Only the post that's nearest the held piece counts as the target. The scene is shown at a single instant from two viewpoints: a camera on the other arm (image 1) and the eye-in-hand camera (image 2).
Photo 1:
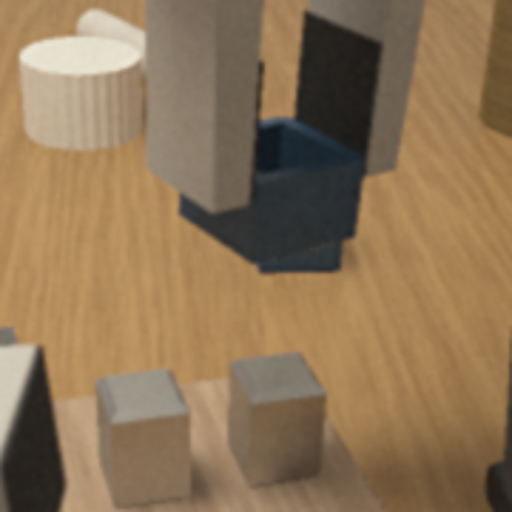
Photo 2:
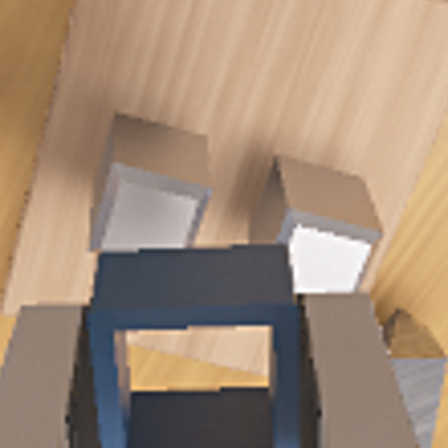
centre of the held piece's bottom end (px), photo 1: (266, 226)
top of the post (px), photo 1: (277, 370)
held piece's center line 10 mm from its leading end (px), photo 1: (270, 177)
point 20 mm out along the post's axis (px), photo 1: (282, 288)
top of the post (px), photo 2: (149, 225)
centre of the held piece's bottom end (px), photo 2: (196, 329)
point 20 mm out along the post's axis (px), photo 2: (150, 285)
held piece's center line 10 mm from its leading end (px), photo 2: (197, 368)
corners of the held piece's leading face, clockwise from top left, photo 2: (95, 250), (289, 241), (290, 403), (111, 409)
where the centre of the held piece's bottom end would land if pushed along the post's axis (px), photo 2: (188, 212)
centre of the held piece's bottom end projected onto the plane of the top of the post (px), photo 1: (259, 383)
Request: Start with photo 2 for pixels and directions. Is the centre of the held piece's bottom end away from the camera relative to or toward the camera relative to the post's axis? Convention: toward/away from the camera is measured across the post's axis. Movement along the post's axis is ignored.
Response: toward
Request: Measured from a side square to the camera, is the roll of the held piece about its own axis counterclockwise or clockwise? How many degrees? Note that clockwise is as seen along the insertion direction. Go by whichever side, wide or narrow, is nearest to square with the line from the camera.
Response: counterclockwise, 2°
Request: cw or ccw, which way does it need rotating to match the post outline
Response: cw
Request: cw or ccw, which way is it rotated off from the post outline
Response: ccw
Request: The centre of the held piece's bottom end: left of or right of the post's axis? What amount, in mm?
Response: right, 6.4 mm
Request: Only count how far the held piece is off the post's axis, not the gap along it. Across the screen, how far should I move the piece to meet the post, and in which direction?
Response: 6.4 mm to the left
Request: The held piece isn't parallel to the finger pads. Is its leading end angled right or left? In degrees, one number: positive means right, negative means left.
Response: 0
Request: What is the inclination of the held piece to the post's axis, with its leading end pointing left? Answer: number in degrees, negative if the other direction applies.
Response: -2
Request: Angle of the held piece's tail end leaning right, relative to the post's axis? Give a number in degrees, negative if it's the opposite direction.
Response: -2
